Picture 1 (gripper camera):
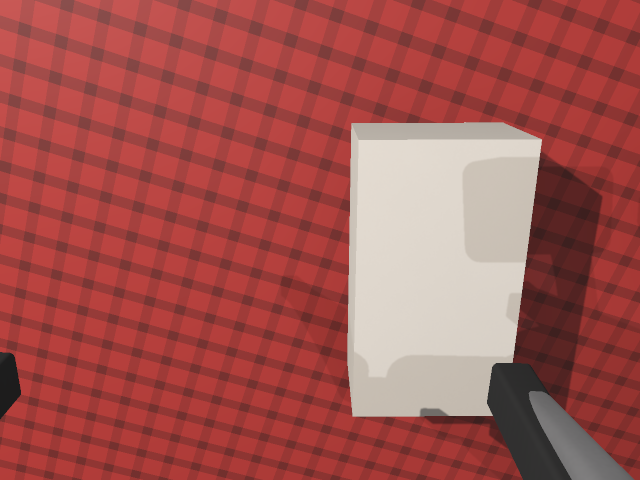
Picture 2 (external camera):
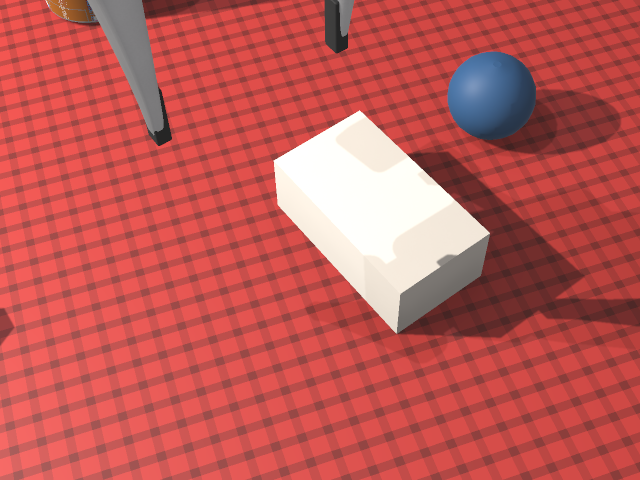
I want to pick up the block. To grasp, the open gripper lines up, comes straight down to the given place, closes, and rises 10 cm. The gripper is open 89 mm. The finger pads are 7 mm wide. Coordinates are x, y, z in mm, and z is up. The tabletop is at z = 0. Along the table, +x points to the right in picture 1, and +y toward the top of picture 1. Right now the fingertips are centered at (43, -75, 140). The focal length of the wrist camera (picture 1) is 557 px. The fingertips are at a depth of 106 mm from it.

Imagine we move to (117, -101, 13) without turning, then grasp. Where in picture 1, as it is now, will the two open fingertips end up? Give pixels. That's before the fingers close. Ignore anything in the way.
(359, 255) and (569, 260)

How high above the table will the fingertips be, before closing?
13 mm

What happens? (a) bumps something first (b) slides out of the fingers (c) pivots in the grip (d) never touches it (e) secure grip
a

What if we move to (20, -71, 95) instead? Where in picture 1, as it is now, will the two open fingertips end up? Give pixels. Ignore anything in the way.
(14, 264) and (355, 272)

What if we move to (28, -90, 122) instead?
(4, 385) and (394, 393)

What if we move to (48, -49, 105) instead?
(95, 191) and (477, 201)

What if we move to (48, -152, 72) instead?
(171, 454) and (426, 459)

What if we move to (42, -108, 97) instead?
(113, 389) and (429, 396)
